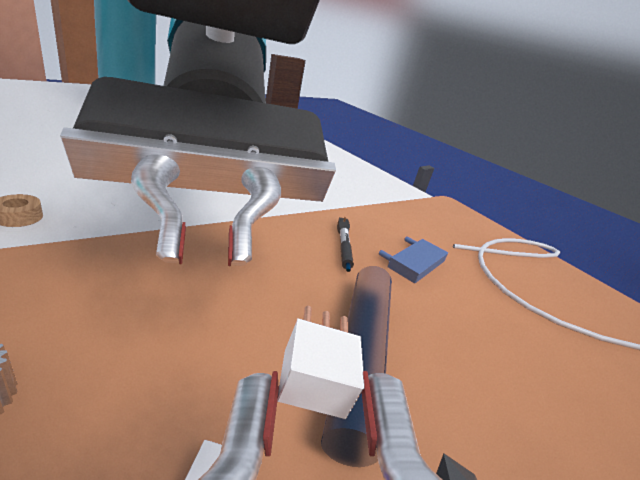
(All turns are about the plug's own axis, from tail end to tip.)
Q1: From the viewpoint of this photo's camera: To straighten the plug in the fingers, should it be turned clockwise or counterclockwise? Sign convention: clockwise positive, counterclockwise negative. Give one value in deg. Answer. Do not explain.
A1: -19
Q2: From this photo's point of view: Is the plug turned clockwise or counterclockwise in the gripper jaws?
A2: clockwise
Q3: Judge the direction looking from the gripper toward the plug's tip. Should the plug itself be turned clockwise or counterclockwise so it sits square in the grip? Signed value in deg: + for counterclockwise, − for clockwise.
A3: 19
